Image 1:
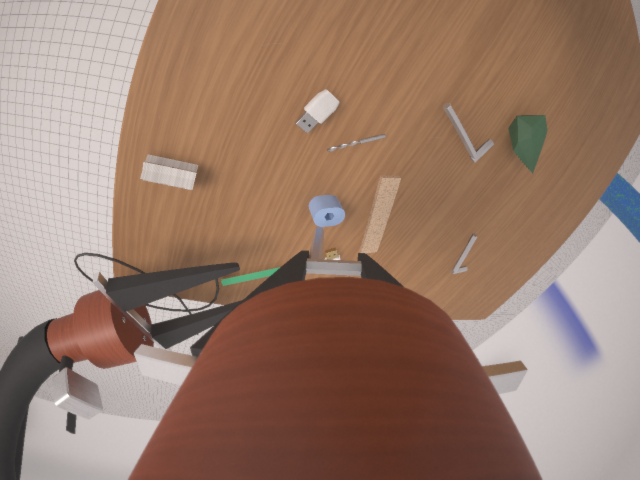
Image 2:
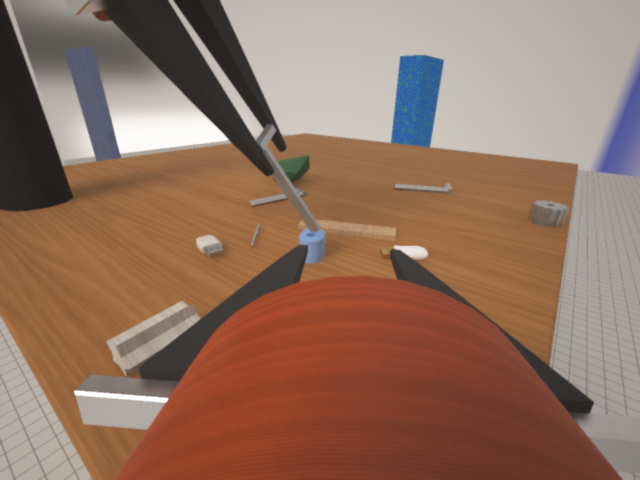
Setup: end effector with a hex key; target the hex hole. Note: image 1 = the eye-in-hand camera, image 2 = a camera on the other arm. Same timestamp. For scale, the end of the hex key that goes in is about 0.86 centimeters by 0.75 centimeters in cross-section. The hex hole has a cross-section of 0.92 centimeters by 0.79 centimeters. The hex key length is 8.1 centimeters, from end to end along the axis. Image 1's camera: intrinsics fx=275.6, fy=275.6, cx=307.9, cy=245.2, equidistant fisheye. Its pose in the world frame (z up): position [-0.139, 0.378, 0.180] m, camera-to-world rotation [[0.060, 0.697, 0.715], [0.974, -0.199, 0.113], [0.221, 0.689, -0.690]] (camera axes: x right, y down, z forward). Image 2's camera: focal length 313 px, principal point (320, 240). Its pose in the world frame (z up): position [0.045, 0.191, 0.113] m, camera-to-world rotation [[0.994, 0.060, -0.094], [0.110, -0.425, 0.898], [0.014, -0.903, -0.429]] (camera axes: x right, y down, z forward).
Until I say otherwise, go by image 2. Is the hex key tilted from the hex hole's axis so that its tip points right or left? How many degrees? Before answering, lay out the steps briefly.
Tip at (315, 229)
50 mm back along its center line: (281, 178)
If it were straight, that would be at (316, 165)
The difference has a component of 34.6 px left
At about 1.41 px/mm, that's 34.6 / 1.41 = 24.5 mm
Its rear end leans asin(24.5 / 50) = 29° that way, so its tip points right
Answer: 29° right
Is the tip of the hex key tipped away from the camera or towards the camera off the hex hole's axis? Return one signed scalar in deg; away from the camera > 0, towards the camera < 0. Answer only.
12
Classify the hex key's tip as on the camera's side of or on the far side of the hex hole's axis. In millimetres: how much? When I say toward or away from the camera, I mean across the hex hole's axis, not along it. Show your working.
Image 2: tip at (315, 229), hex hole at (311, 234)
Image 1: tip at (319, 231), hex hole at (329, 216)
Let g be the gap along the axis, d the offset away from image 2's camera, and s the offset to the right in image 2
s ≈ 3.6 mm
In image 2 it looks 4.1 mm out along the axis: 0.91 g + 0.41 d = 4.1
In image 1 it looks -12.7 mm across the axis (right is positive): 0.98 d - 0.18 s = -12.7
Solving: g = 10.0 mm, d = -12.3 mm
Answer: 12.3 mm to the camera's side
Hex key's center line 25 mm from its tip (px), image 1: (318, 240)
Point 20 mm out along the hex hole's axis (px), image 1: (336, 231)
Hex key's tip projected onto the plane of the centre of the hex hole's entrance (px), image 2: (315, 241)
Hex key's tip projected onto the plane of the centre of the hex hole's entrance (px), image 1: (316, 223)
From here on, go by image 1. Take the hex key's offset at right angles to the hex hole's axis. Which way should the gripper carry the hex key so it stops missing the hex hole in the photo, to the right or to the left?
It should carry it to the right.
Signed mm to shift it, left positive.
-12.7 mm
